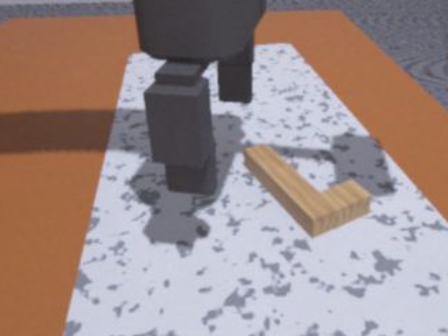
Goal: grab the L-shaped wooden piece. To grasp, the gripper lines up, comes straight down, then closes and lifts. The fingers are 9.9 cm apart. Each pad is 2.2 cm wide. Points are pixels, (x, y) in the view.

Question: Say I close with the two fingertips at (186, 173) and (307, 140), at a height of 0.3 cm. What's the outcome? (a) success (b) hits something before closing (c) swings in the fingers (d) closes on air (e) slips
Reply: a
